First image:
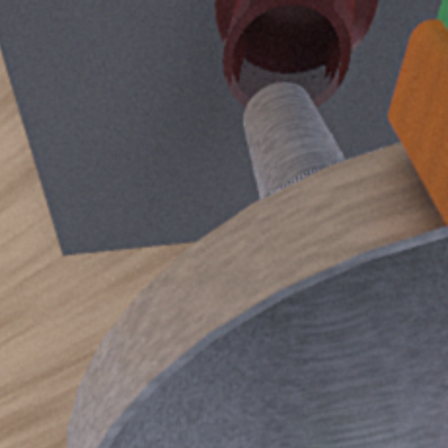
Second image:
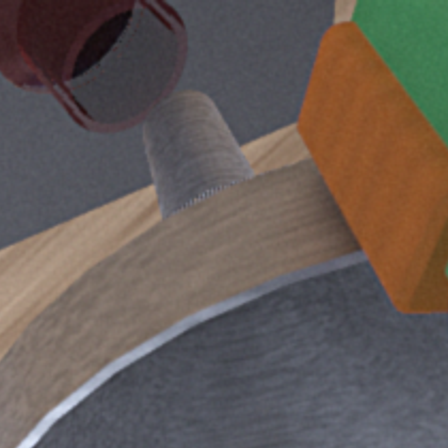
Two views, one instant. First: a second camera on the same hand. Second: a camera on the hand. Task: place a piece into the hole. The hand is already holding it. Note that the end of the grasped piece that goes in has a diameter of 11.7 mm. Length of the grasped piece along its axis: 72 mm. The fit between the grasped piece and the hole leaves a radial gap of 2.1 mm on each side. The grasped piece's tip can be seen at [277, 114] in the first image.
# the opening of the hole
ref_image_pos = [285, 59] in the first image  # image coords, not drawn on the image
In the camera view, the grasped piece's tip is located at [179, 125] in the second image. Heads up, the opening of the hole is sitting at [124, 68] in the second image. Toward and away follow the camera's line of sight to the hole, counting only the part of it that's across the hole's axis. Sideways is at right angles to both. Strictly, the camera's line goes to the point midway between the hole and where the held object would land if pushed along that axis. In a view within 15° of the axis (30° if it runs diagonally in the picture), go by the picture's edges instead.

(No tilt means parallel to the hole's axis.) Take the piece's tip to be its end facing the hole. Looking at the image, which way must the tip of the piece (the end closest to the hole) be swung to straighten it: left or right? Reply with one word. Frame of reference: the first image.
right
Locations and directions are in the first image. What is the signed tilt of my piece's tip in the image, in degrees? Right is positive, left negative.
-15°
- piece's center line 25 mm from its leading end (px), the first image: [316, 216]
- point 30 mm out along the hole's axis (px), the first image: [268, 160]
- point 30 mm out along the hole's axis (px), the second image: [228, 176]
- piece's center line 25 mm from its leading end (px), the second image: [223, 236]
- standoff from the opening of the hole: 17.2 mm
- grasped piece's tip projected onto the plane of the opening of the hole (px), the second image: [123, 67]
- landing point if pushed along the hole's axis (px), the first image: [286, 60]
